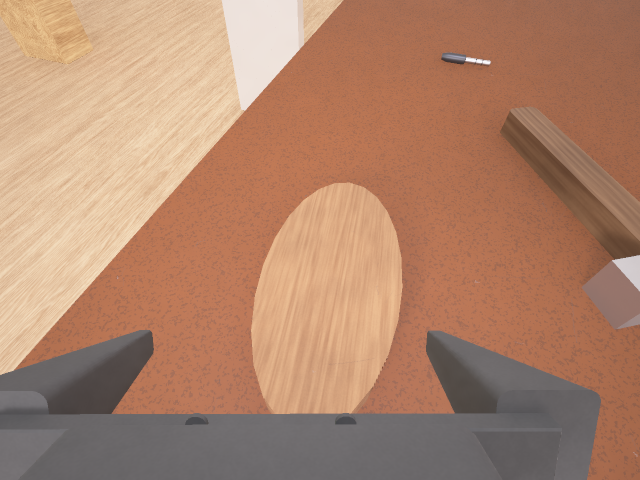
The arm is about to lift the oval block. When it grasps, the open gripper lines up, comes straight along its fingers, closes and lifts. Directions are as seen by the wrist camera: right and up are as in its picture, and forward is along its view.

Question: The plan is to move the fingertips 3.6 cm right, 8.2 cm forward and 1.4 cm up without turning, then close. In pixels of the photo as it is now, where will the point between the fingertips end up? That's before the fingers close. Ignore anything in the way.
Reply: (358, 281)

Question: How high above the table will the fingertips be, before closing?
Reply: 1.0 cm

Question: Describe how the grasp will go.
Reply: A finger hits the oval block on the way in.

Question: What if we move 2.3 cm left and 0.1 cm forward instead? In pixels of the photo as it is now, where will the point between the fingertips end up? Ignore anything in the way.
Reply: (232, 340)

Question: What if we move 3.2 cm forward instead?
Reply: (296, 322)

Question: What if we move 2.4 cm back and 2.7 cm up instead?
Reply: (284, 280)

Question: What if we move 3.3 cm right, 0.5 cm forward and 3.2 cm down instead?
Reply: (370, 414)

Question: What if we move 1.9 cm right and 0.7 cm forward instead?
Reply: (336, 336)

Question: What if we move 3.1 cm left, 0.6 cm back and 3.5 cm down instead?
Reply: (209, 437)

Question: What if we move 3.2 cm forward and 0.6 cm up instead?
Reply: (295, 311)

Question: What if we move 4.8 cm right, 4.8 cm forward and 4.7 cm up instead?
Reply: (386, 227)
